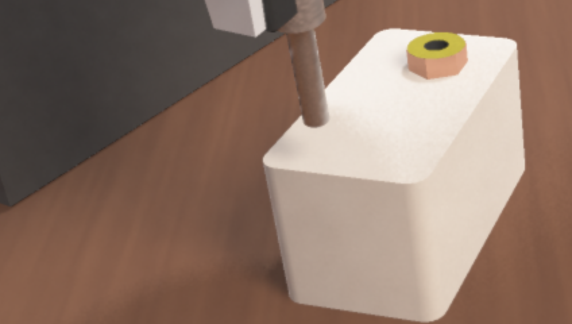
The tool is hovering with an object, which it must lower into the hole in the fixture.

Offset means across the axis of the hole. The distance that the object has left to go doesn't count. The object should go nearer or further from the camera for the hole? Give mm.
Further, 31 mm.
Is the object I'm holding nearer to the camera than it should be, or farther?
It's nearer than it should be.
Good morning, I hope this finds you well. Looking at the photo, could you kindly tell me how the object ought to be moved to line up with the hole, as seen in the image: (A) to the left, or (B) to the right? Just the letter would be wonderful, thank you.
B
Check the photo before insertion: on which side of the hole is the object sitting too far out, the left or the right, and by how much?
The left, 21 mm
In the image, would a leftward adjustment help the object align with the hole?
No
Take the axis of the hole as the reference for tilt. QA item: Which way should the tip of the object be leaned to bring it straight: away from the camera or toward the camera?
The tip should be leaned 4° toward the camera.
